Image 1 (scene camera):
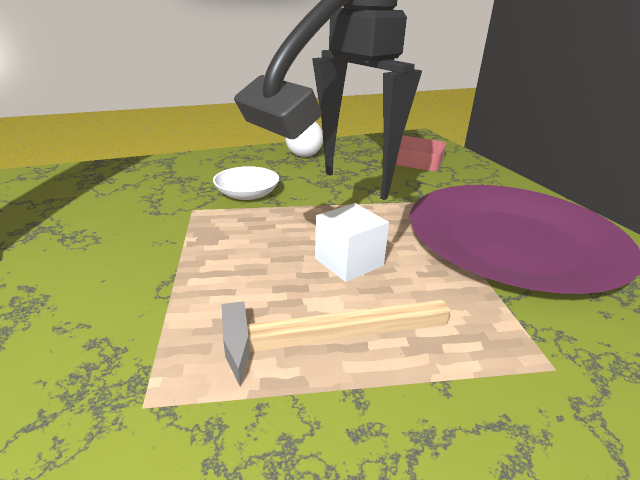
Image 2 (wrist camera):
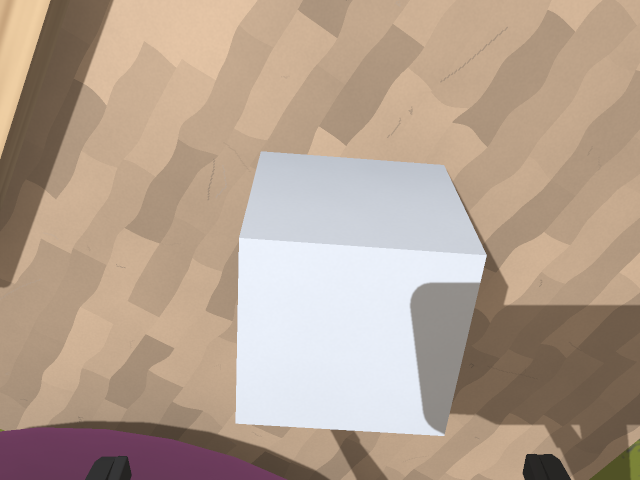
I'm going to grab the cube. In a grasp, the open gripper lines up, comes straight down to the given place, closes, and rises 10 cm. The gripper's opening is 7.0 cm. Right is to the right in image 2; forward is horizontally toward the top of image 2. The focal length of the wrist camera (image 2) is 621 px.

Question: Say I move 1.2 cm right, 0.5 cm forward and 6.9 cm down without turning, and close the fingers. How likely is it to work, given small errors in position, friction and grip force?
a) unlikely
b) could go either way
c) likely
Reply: c

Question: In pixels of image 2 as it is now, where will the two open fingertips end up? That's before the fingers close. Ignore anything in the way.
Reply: (239, 251) and (495, 249)

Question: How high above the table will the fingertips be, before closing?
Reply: 2.7 cm

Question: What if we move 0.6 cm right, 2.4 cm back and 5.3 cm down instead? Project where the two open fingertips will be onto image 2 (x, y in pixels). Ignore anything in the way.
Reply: (218, 373) and (475, 372)

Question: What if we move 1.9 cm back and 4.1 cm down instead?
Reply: (185, 389) and (465, 387)

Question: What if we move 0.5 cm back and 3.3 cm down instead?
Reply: (173, 365) and (478, 363)
